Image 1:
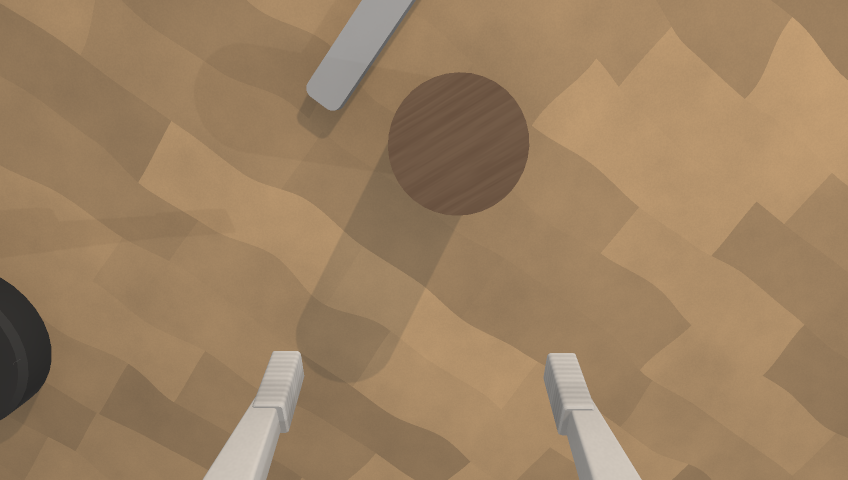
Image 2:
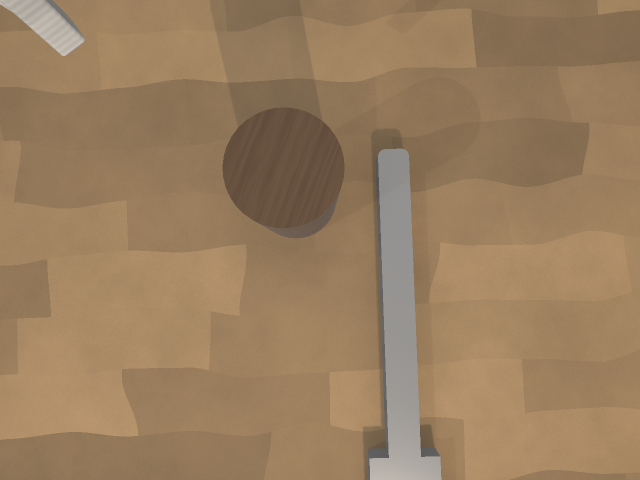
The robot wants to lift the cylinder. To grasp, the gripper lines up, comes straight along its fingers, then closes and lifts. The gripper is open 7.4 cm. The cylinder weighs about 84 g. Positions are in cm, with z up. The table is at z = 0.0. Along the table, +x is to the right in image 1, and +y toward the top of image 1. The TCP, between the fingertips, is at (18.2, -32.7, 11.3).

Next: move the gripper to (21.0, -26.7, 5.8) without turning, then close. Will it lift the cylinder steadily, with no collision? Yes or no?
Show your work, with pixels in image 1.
Open fingertips: (401, 146) and (596, 147)
Their height above the table: 5.8 cm
Way in: a finger hits the cylinder at (396, 178).
Answer: No

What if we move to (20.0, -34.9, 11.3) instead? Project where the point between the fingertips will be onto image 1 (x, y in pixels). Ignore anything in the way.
(481, 425)

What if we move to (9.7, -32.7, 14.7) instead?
(70, 435)

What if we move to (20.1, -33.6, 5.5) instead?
(470, 313)
